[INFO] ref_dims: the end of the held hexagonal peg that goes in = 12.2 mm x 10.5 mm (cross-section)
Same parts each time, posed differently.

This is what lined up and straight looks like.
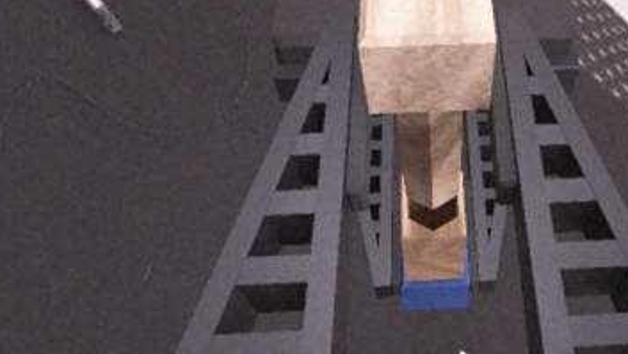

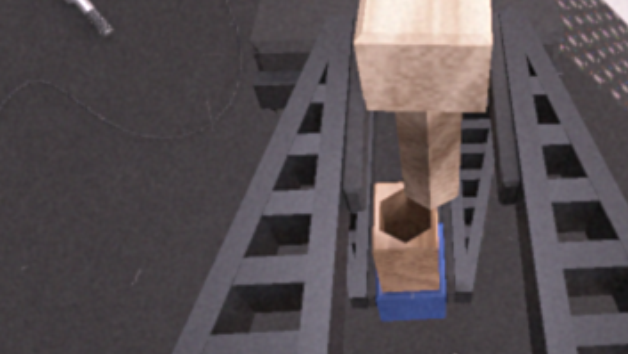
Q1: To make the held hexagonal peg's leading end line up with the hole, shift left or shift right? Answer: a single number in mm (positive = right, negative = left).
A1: -5.9
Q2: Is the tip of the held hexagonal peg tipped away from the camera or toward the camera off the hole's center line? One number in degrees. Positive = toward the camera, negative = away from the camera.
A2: 0
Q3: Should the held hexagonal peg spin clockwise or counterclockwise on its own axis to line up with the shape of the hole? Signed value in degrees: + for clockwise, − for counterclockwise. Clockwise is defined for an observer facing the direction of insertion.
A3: -4
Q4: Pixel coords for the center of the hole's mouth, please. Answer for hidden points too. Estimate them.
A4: (405, 214)
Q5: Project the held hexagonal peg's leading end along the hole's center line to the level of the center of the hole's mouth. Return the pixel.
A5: (432, 203)

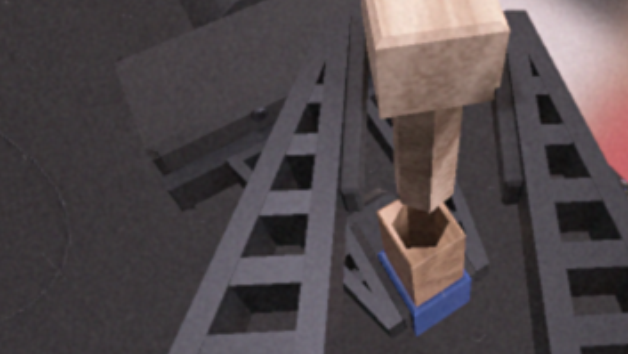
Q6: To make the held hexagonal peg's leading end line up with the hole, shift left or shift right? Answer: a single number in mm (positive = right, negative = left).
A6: -1.2
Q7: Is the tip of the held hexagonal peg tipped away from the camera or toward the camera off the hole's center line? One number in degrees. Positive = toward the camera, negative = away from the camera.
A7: 1
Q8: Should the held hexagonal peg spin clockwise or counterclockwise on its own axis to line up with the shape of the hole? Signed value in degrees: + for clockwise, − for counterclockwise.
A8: -20
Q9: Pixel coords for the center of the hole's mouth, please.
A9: (420, 223)
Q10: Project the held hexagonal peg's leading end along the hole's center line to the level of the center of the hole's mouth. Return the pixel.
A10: (425, 215)
